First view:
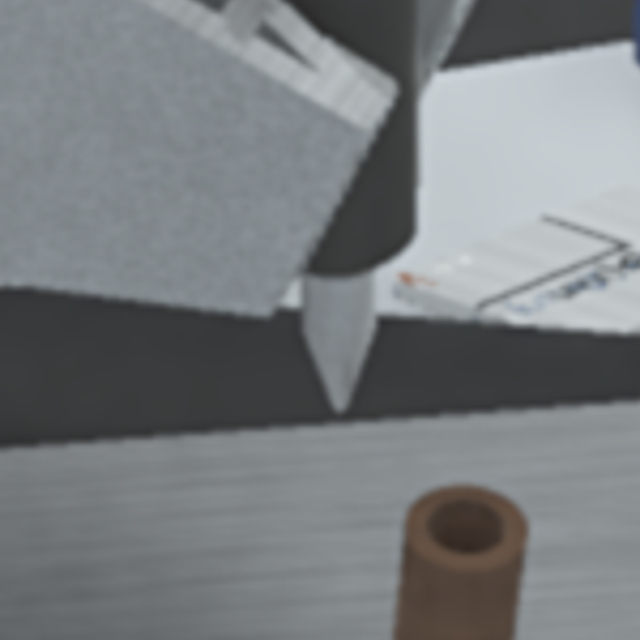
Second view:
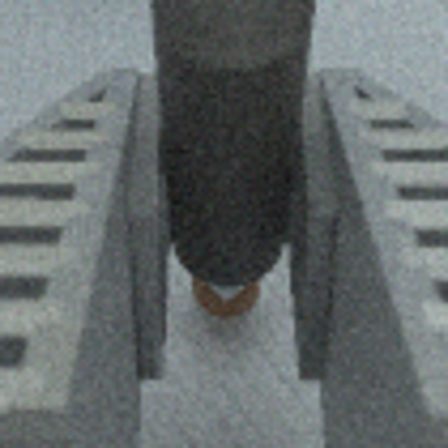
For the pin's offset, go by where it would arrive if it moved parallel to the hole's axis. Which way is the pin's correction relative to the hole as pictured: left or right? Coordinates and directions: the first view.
Right
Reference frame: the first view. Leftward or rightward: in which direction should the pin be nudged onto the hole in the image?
Rightward
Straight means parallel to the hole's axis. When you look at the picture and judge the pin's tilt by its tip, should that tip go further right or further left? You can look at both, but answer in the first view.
The tip should go further left.
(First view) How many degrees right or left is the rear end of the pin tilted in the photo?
4° left.
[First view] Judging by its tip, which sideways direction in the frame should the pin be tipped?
Left
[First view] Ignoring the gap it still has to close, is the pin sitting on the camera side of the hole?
No
